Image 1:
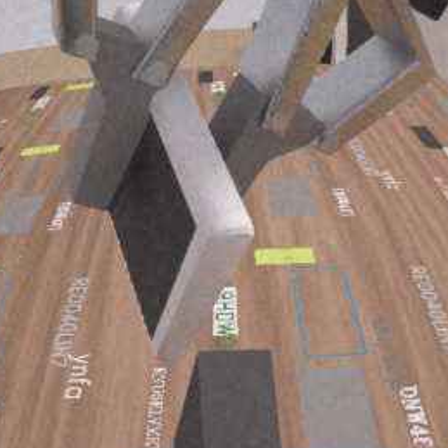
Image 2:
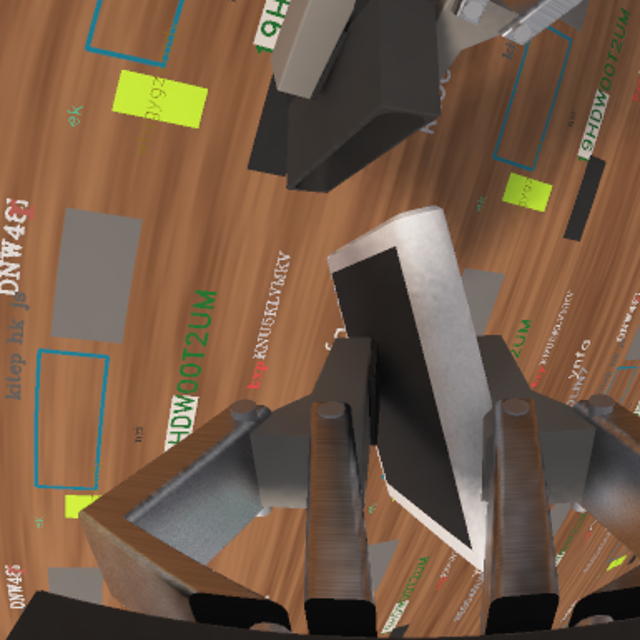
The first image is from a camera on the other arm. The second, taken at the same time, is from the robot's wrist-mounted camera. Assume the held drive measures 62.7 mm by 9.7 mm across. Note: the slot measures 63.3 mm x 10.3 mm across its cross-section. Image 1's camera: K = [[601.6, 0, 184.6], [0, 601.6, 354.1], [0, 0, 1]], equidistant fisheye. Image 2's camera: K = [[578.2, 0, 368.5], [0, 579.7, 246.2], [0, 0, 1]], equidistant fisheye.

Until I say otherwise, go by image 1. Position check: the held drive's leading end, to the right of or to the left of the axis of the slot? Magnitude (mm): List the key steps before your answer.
Leading end at (197, 310), slot at (211, 404)
Gap along the axis ≈ 19.2 mm
Pushed straight in, it lands at (203, 393)
Its miss has a component of 6.6 px to the left
Scale that way ≈ 4.66 px/mm
Offset = 6.6 / 4.66 = 1.4 mm
So: 1.4 mm left
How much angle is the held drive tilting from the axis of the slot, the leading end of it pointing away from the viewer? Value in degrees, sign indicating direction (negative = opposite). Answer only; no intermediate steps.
+3
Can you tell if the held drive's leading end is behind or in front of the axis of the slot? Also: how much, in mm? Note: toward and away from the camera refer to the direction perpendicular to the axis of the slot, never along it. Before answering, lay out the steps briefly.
Image 1: leading end at (197, 310), slot at (211, 404)
Image 2: leading end at (372, 235), slot at (348, 159)
Let g be the gap along the axis, d the offset away from image 1's camera, and s the offset to the right in image 1
s ≈ -1.4 mm
In image 1 it looks 20.8 mm out along the axis: 0.96 g - 0.28 d = 20.8
In image 2 it looks 16.4 mm out along the axis: 0.95 g + 0.26 d - 0.14 s = 16.4
Solving: g = 19.3 mm, d = -8.2 mm
So: 8.2 mm in front
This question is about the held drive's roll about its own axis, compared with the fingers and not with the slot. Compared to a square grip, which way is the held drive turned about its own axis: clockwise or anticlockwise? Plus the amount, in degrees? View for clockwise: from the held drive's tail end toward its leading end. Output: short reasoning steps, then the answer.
Across its leading end, its midline runs from (181, 313) to (213, 306)
Square in the fingers, that would run from (183, 310) to (211, 309)
So it's rolled about 20° clockwise
So: 20° clockwise
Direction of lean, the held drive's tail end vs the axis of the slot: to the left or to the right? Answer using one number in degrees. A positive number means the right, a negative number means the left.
-15
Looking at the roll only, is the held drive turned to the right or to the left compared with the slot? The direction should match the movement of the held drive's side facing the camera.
Right
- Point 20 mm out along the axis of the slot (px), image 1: (204, 321)
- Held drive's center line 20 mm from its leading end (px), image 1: (170, 235)
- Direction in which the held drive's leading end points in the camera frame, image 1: [0.31, 0.90, -0.30]
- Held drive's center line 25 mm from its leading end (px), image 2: (400, 345)
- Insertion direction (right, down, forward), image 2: [-0.01, -0.99, 0.15]
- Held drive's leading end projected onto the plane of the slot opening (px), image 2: (371, 151)
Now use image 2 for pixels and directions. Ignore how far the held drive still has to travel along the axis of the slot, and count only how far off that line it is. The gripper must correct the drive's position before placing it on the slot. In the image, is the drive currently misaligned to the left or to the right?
To the right
